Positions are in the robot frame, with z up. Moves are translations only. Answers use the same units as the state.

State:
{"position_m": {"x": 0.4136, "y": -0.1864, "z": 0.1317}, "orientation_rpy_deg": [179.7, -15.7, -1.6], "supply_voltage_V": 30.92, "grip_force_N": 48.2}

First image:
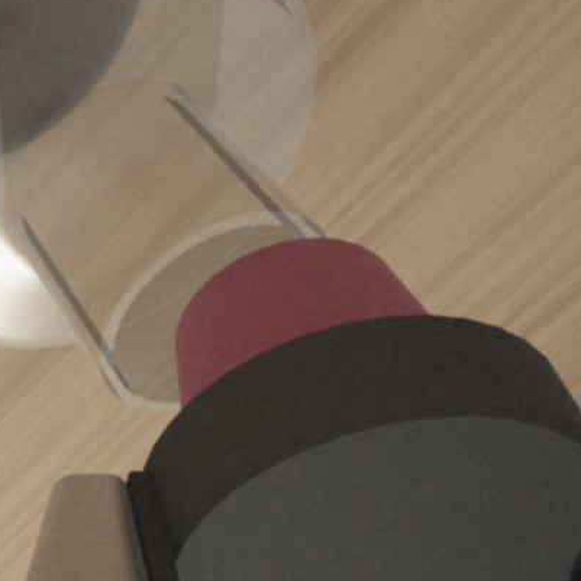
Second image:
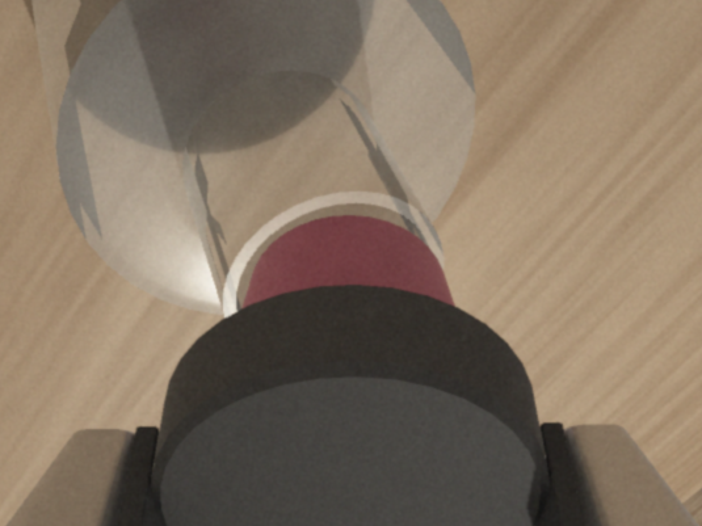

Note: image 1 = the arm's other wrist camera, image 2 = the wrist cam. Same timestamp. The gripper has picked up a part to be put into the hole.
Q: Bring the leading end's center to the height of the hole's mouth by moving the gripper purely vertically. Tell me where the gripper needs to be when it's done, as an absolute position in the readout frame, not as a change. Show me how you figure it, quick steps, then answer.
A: Now at {"x": 0.4136, "y": -0.1864, "z": 0.1317}
Move by {"x": 0.0000, "y": 0.0000, "z": -0.0147}
x: 0.4136 + 0.0000 = 0.4136
y: -0.1864 + 0.0000 = -0.1864
z: 0.1317 - 0.0147 = 0.1170
Answer: {"x": 0.4136, "y": -0.1864, "z": 0.1170}
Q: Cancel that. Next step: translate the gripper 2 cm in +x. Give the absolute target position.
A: {"x": 0.4336, "y": -0.1864, "z": 0.1317}
